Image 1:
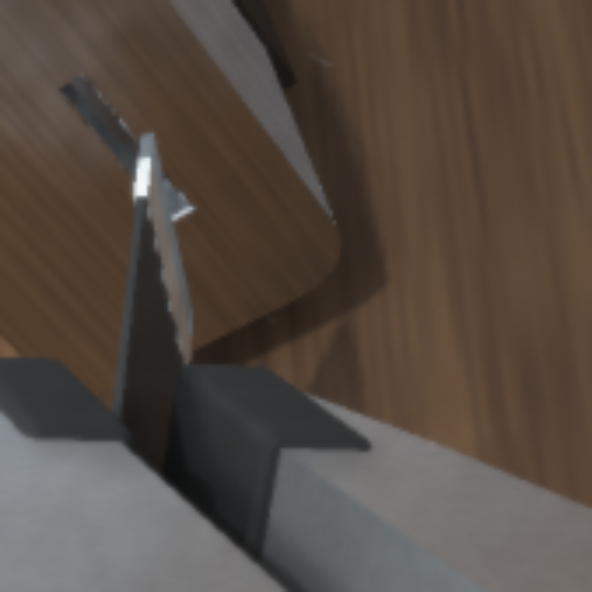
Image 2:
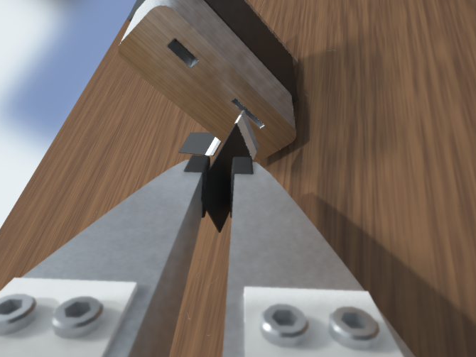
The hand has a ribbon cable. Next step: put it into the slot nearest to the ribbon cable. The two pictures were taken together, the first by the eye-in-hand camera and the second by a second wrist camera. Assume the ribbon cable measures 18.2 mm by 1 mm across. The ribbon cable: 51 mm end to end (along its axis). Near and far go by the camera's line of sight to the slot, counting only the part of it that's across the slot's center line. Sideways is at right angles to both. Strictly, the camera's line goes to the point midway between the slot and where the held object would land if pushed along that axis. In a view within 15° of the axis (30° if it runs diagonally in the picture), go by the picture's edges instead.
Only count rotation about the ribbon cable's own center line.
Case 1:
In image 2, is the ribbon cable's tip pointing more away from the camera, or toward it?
Away
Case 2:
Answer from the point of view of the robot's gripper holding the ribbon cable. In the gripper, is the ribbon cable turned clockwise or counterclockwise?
Counterclockwise
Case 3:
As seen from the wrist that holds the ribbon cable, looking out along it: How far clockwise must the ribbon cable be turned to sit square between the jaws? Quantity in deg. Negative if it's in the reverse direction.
24
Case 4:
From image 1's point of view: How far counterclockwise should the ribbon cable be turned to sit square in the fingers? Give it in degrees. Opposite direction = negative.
-24
